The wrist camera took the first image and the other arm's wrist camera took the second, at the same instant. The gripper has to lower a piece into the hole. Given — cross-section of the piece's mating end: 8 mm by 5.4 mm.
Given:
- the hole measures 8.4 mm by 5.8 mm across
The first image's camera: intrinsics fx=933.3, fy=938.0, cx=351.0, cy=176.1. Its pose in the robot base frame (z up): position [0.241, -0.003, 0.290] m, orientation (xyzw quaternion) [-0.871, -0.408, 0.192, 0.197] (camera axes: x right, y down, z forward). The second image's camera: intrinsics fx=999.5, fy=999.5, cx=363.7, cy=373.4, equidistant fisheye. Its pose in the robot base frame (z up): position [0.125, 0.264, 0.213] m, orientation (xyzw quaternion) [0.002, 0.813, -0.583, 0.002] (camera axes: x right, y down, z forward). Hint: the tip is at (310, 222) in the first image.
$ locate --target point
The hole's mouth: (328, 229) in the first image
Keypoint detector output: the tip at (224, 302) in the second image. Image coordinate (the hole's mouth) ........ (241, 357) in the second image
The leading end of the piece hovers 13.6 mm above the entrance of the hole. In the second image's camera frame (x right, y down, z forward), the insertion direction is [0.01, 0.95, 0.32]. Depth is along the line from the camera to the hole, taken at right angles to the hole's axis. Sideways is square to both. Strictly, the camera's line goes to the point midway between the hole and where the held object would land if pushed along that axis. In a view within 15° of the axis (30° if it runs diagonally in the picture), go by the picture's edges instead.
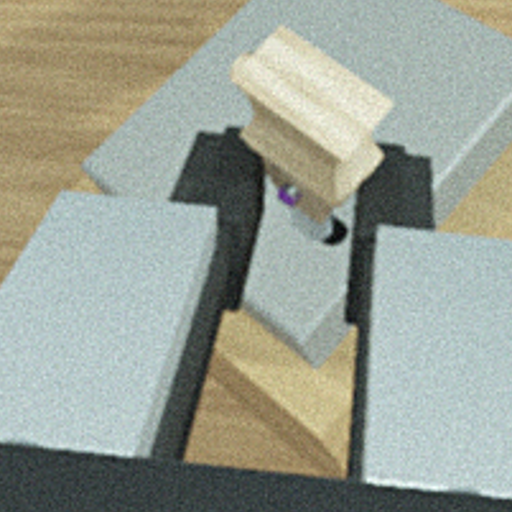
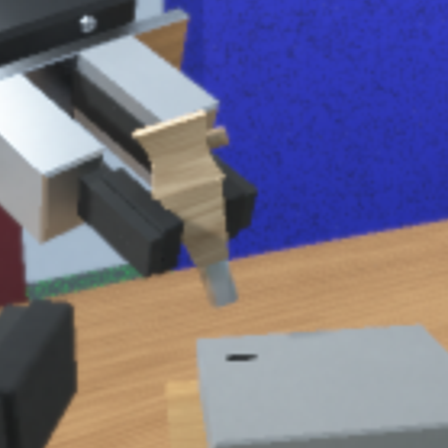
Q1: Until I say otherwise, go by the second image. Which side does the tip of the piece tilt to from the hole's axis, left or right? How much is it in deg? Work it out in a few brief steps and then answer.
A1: Tip at (224, 302)
30 mm back along its center line: (190, 193)
If it were straight, that would be at (220, 187)
The difference has a component of 29.6 px left
At about 4.0 px/mm, that's 29.6 / 4.0 = 7.4 mm
Its rear end leans asin(7.4 / 30) = 14° that way, so its tip points right
=> Right, 14 degrees
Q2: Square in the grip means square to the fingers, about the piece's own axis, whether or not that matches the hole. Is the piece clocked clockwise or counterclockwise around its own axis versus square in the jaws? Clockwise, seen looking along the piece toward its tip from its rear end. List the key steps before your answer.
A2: Across its tip, its midline runs from (210, 307) to (238, 298)
Square in the fingers, that would run from (213, 308) to (235, 296)
So it's rolled about 32° clockwise
=> Clockwise
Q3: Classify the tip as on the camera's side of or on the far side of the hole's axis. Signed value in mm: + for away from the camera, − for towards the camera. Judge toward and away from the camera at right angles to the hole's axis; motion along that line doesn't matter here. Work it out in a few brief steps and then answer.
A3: The second image: tip at (224, 302), hole at (241, 357)
The first image: tip at (310, 222), hole at (328, 229)
Let g be the gap along the axis, d the offset away from the second image's camera, and s the offset to the right in the second image
s ≈ -3.6 mm
In the second image it looks 14.3 mm out along the axis: 0.95 g + 0.3 d = 14.3
In the first image it looks -2.5 mm across the axis (right is positive): -0.92 d - 0.4 s = -2.5
Solving: g = 13.7 mm, d = 4.3 mm
=> +4.3
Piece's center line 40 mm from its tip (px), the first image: (311, 120)
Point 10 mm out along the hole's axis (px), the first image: (317, 203)
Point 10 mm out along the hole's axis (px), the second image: (239, 320)
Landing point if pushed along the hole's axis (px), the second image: (227, 353)
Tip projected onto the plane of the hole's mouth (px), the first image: (325, 255)
